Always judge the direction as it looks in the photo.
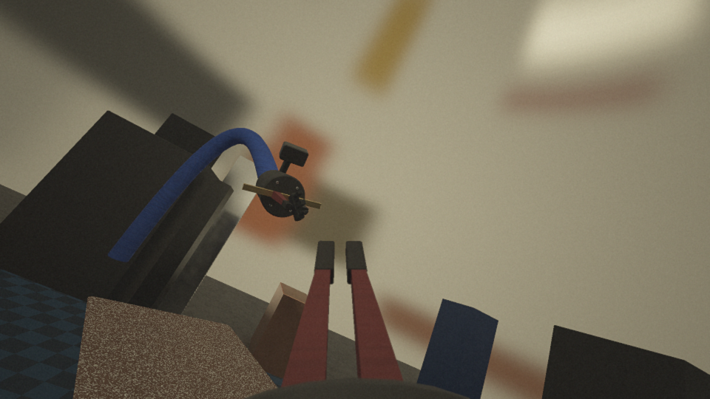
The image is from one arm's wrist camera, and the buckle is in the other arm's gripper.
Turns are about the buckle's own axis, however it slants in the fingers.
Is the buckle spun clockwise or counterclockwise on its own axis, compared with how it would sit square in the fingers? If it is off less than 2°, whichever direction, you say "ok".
Counterclockwise
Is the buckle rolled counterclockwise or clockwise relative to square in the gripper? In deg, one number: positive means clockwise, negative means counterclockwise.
-25
